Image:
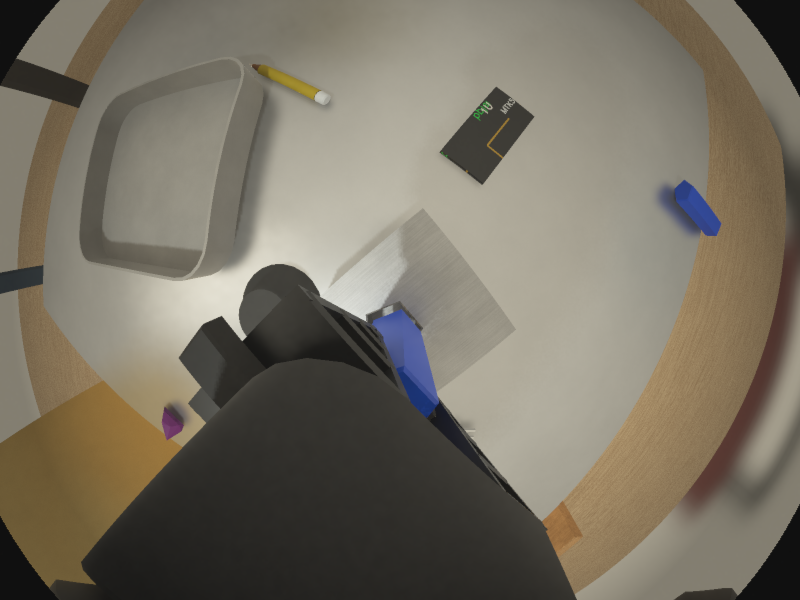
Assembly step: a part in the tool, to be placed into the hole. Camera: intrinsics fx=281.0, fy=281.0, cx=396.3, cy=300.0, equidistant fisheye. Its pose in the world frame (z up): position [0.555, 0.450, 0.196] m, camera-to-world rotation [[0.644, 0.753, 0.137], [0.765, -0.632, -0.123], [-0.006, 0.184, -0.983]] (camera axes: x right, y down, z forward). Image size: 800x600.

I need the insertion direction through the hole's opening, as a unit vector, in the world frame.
[0.00, 0.00, -1.00]
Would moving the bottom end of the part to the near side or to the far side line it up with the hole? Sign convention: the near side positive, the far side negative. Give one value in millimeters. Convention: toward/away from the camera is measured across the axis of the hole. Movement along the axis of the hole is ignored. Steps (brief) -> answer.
Tip at (395,332), hole at (392,330)
Gap along the axis ≈ 3.2 mm
Pushed straight in, it lands at (395,331)
Its miss has a component of 0.6 px to the far side
Scale that way ≈ 1.61 px/mm
Offset = 0.6 / 1.61 = 0.4 mm
Answer: 0.4
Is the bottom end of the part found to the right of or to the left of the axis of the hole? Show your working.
Tip at (395,332), hole at (392,330)
Gap along the axis ≈ 3.2 mm
Pushed straight in, it lands at (395,331)
Its miss has a component of 3.3 px right
Scale that way ≈ 1.68 px/mm
Offset = 3.3 / 1.68 = 2.0 mm
Answer: right
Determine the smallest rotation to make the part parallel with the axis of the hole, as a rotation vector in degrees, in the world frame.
[0, 0, 0]
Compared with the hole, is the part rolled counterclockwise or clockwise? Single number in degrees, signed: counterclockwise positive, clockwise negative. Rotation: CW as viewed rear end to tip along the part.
0
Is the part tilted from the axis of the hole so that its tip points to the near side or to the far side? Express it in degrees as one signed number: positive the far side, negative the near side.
0
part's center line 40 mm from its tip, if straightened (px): (394,358)
